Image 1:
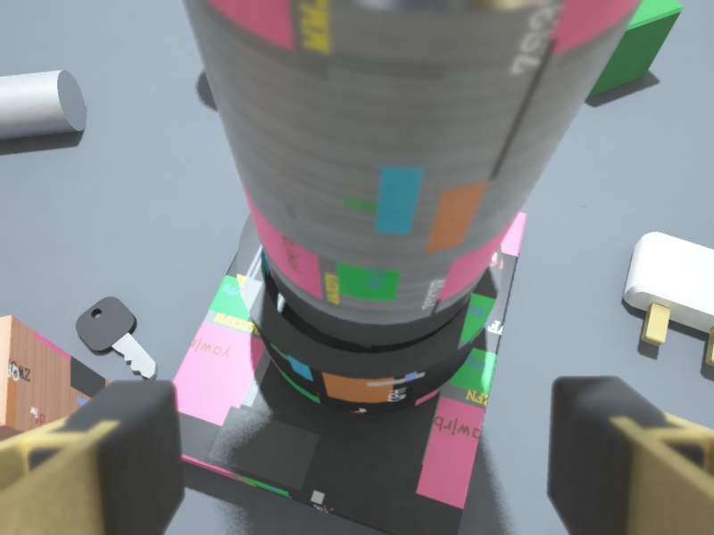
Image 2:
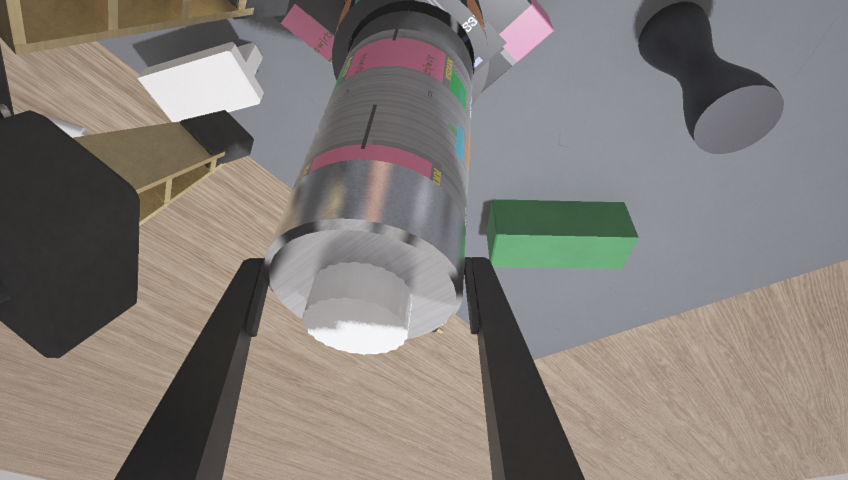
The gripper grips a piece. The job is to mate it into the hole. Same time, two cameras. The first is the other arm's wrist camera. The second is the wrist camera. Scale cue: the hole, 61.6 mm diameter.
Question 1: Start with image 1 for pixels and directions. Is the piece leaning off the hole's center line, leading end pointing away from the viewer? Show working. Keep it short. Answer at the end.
If it were straight, the piece would be seen about 31° from end-on
It's seen about 27° from end-on
Its rear end leans 31 - 27 = 4° toward the viewer, so its leading end points away from the viewer
=> yes
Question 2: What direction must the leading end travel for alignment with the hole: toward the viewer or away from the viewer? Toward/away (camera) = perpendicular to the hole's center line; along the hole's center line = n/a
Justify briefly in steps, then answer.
Image 1: leading end at (374, 243), hole at (368, 250)
Image 2: leading end at (410, 73), hole at (410, 67)
Let g be the gap along the axis, d the offset away from image 1's camera, and s the offset to the right in image 1
s ≈ 1.7 mm
In image 1 it looks 1.9 mm out along the axis: 0.5 g + 0.86 d - 0.01 s = 1.9
In image 2 it looks 0.0 mm across the axis (right is positive): 0.92 d - 0.39 s = 0.0
Solving: g = 2.6 mm, d = 0.7 mm
=> toward
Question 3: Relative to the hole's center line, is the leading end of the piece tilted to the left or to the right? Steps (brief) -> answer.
Leading end at (374, 243)
50 mm back along its center line: (387, 129)
If it were straight, that would be at (376, 115)
The difference has a component of 10.1 px to the right
At about 5.06 px/mm, that's 10.1 / 5.06 = 2.0 mm
Its rear end leans asin(2.0 / 50) = 2° that way, so its leading end points to the left
=> left
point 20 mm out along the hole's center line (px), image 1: (368, 210)
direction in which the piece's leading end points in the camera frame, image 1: [-0.02, 0.41, 0.91]
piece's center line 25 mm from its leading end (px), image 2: (404, 101)
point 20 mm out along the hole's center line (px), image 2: (409, 89)
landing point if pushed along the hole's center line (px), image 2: (410, 70)
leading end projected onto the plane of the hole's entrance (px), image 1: (374, 248)
